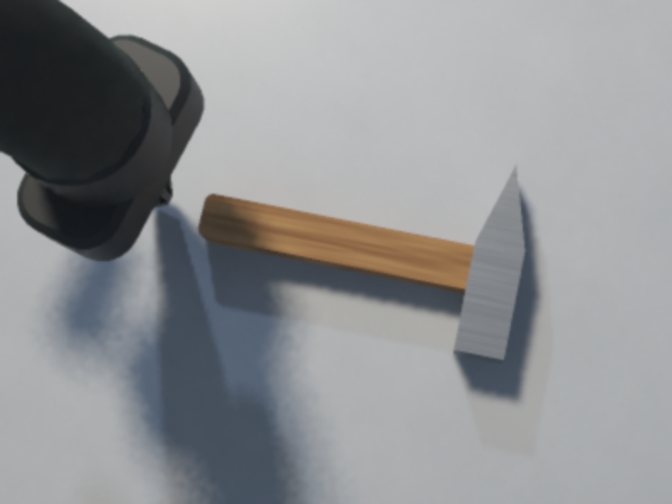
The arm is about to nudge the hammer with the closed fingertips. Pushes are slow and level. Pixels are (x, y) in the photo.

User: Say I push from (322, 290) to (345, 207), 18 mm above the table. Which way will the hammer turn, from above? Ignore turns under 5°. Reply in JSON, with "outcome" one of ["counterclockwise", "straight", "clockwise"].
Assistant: {"outcome": "clockwise"}
